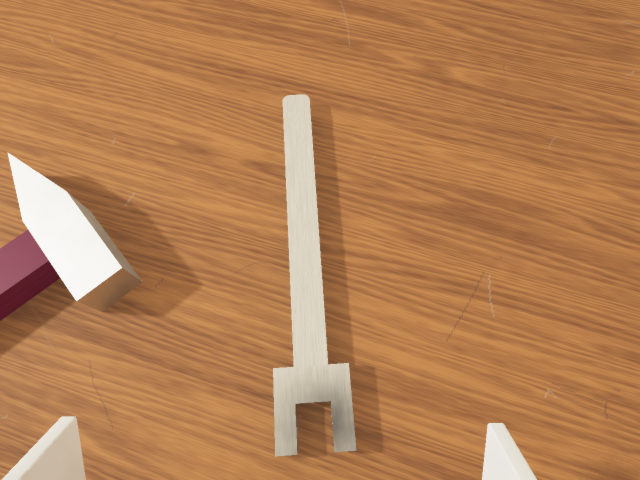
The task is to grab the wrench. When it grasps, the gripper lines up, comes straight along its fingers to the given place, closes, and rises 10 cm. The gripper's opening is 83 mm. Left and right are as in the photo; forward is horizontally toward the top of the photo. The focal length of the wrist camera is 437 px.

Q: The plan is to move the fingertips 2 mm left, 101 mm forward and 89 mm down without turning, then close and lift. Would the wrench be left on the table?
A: Yes.
